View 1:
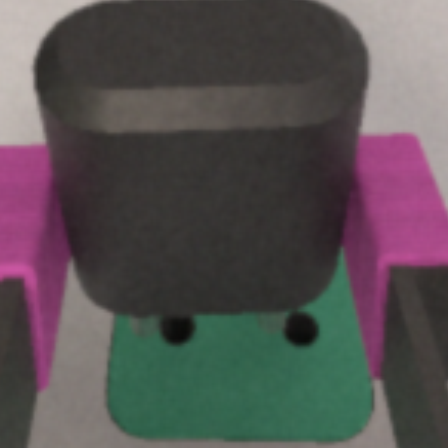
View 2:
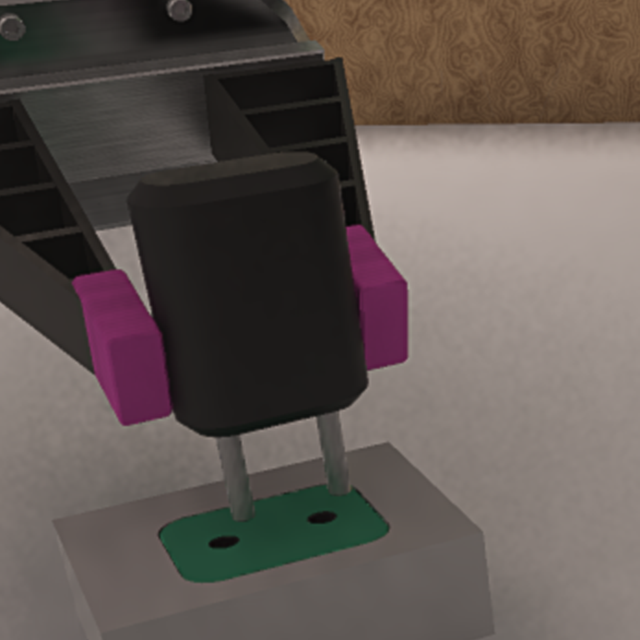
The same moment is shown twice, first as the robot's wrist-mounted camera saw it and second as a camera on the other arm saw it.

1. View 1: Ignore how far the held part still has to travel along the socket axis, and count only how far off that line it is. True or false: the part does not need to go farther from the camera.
False
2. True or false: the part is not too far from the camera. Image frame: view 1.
True
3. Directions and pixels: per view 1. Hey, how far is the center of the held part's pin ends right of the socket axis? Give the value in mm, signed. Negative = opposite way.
-5
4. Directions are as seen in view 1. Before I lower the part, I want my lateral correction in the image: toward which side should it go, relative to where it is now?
The right.
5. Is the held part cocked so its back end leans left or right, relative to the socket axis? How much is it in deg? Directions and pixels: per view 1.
0°
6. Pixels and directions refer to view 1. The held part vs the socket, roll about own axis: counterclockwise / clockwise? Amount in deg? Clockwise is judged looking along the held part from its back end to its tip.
counterclockwise, 3°
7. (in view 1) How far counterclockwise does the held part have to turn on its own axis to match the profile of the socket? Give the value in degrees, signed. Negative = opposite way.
-3
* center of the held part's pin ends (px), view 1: (208, 322)
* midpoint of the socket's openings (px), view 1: (238, 328)
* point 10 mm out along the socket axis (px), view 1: (239, 296)
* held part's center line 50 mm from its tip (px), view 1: (202, 115)
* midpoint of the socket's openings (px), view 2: (273, 529)
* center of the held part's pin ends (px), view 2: (293, 505)
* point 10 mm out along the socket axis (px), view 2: (264, 481)
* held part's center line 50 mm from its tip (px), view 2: (244, 242)
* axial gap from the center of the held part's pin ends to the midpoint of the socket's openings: 4 mm
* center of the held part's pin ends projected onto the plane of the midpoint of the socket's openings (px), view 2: (296, 522)
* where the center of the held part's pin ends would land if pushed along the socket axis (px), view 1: (208, 333)
